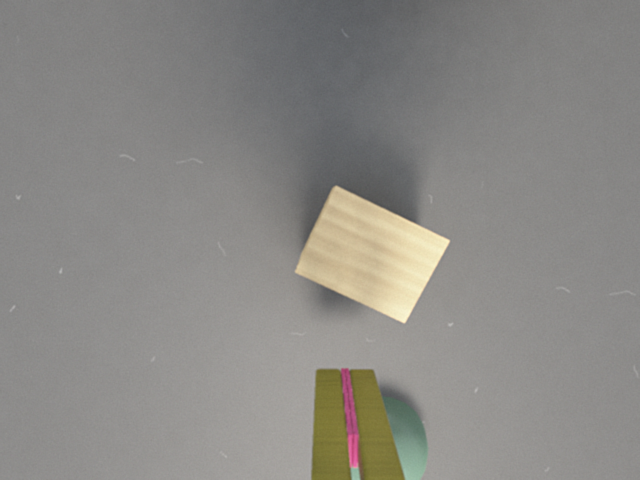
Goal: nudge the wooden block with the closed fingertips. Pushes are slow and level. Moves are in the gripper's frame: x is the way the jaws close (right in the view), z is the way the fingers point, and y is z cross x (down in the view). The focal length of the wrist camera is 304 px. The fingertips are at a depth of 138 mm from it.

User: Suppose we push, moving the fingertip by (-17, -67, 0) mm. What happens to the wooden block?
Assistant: It slides, and turns clockwise by about 40° (seen from above).

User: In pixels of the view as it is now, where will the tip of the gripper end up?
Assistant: (306, 234)

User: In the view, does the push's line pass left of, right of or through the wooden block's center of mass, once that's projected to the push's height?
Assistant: Left of it

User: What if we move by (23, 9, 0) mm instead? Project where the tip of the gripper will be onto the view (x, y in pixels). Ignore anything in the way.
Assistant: (394, 398)

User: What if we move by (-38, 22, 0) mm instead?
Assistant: (262, 422)

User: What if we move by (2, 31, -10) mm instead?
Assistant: (350, 458)

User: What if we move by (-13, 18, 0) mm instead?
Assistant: (316, 416)
